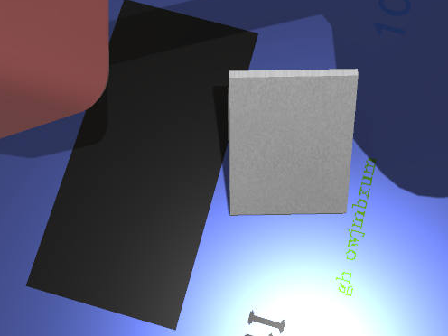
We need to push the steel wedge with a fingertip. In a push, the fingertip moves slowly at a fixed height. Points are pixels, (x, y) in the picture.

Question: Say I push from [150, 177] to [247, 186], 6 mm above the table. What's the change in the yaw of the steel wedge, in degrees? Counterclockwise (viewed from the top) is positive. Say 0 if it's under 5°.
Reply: 12
